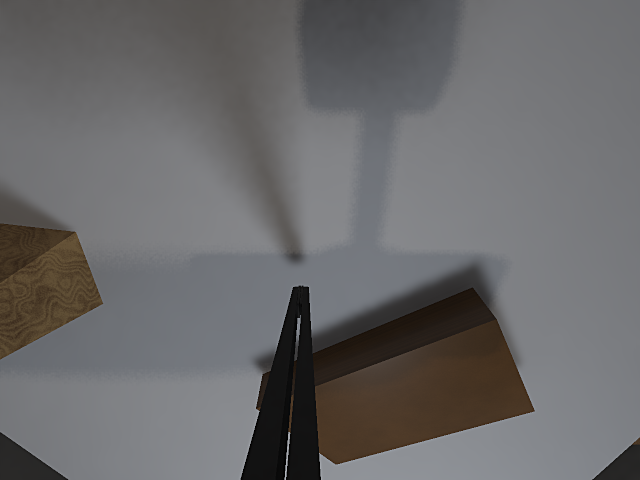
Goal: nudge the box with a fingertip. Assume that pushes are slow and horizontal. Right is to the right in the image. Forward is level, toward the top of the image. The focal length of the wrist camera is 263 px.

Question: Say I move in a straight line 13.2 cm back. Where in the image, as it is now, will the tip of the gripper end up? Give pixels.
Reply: [307, 414]

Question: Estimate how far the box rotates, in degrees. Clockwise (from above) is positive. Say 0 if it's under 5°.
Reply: -27
